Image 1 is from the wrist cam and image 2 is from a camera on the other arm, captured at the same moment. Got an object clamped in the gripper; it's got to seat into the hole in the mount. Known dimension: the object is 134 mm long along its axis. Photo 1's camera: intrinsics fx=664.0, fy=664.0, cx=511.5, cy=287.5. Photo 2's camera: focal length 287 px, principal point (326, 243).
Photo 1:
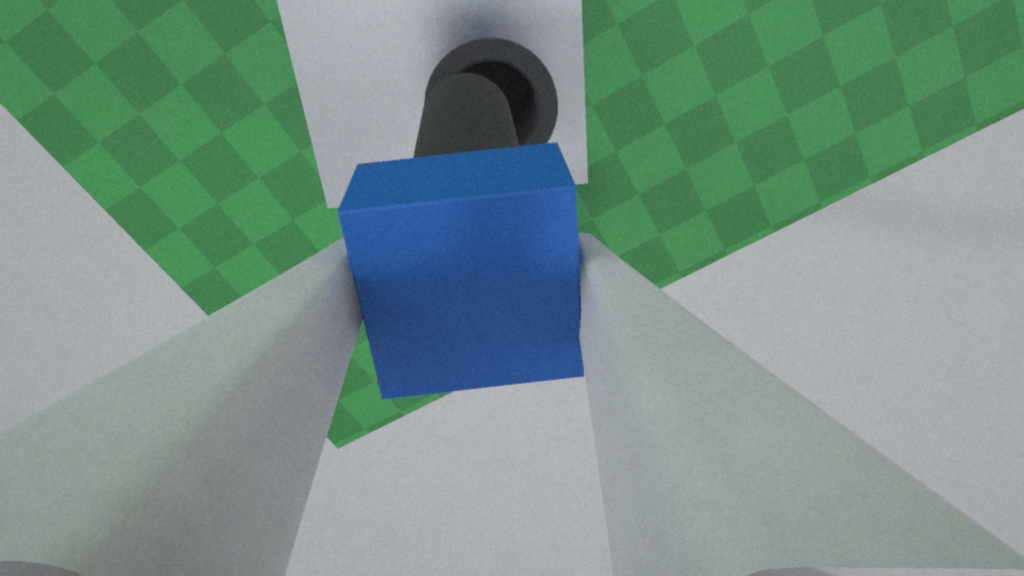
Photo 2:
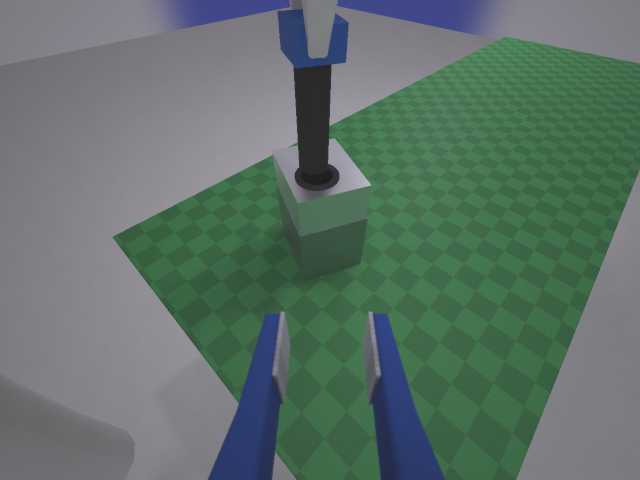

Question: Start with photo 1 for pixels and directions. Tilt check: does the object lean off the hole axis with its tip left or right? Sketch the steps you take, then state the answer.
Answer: Tip at (466, 116)
50 mm back along its center line: (467, 160)
If it were straight, that would be at (461, 161)
The difference has a component of 5.9 px right
At about 3.36 px/mm, that's 5.9 / 3.36 = 1.8 mm
Its tail end leans asin(1.8 / 50) = 2° that way, so its tip points left
Answer: Left
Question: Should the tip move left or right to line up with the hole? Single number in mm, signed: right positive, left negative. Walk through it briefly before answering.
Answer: Tip at (466, 116), hole at (491, 109)
Gap along the axis ≈ 4.4 mm
Pushed straight in, it lands at (466, 113)
Its miss has a component of 24.5 px left
Scale that way ≈ 2.71 px/mm
Offset = 24.5 / 2.71 = 9.0 mm
Answer: 9.0
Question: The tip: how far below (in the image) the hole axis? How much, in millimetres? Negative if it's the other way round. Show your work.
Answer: Tip at (466, 116), hole at (491, 109)
Gap along the axis ≈ 4.4 mm
Pushed straight in, it lands at (466, 113)
Its miss has a component of 4.0 px down in the image
Scale that way ≈ 2.71 px/mm
Offset = 4.0 / 2.71 = 1.5 mm
Answer: 1.5
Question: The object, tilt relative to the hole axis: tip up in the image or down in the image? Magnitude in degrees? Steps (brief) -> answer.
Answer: Tip at (466, 116)
50 mm back along its center line: (467, 160)
If it were straight, that would be at (461, 161)
The difference has a component of 1.4 px up in the image
At about 3.23 px/mm, that's 1.4 / 3.23 = 0.4 mm
Its tail end leans asin(0.4 / 50) = 0° that way
Answer: 0°
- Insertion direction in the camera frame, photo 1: [-0.03, -0.49, 0.87]
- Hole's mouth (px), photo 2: (317, 174)
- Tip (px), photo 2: (313, 166)
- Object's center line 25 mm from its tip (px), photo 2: (313, 146)
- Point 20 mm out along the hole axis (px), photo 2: (316, 158)
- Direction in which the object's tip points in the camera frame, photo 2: [-0.03, 0.63, 0.78]
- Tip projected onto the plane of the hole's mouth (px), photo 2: (313, 170)
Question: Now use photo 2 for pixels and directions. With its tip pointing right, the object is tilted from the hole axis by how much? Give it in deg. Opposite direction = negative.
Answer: -1
